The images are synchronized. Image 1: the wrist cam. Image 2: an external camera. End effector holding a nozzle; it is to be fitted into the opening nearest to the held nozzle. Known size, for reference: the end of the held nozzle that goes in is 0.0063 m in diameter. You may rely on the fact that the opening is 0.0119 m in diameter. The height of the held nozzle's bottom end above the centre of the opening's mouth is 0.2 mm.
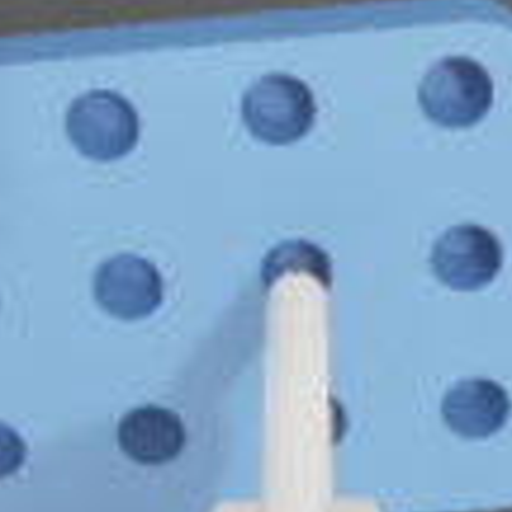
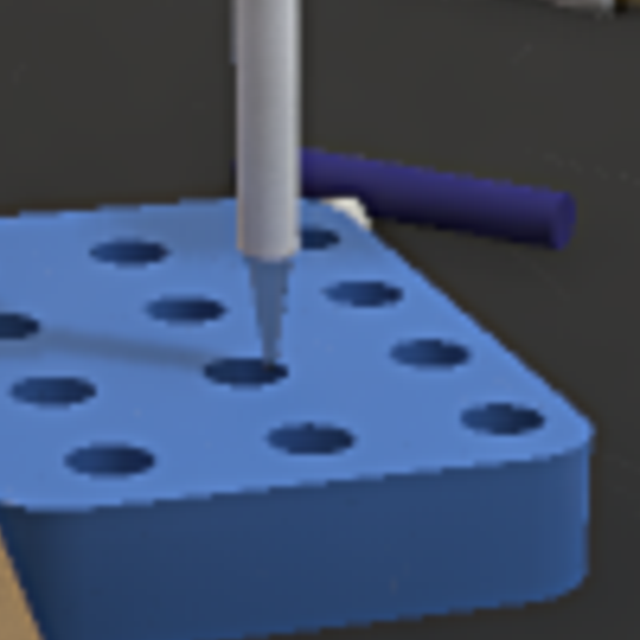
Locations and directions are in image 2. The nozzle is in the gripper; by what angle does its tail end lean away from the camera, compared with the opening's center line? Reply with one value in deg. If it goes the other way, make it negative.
-1
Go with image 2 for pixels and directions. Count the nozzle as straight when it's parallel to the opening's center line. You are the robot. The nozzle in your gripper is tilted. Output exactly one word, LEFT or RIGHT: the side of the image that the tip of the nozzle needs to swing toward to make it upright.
LEFT
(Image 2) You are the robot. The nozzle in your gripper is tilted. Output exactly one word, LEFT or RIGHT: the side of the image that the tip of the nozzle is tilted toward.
RIGHT
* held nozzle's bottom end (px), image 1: [297, 252]
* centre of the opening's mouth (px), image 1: [296, 272]
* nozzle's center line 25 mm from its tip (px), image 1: [296, 319]
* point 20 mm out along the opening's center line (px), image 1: [294, 321]
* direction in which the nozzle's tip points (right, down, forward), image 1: [-0.01, -0.43, 0.90]
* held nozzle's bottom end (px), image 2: [270, 369]
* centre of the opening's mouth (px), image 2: [244, 371]
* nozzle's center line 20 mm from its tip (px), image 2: [268, 233]
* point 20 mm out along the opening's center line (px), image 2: [247, 234]
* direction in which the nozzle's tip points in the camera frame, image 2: [-0.02, 0.95, 0.32]
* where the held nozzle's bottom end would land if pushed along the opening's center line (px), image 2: [270, 370]
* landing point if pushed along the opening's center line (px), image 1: [297, 252]
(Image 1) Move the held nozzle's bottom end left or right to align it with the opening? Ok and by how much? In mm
0.0 mm
